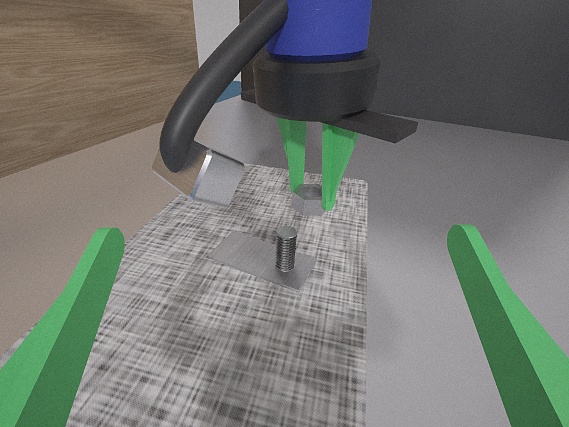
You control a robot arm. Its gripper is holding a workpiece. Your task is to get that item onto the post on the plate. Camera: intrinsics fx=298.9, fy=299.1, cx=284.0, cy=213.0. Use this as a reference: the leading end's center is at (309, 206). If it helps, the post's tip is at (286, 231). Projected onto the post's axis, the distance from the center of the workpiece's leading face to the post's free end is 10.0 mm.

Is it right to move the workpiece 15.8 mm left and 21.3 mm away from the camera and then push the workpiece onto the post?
No. That move goes the wrong way. Move the workpiece 15.8 mm left and 21.3 mm toward the camera. Then push it straight on.
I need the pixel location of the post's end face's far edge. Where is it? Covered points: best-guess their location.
(287, 225)
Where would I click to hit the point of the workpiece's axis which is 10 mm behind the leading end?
(311, 195)
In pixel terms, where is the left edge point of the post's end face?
(277, 230)
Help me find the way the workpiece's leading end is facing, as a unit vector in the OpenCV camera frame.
[-0.07, 0.84, 0.54]
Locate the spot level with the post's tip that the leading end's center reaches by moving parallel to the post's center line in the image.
(308, 217)
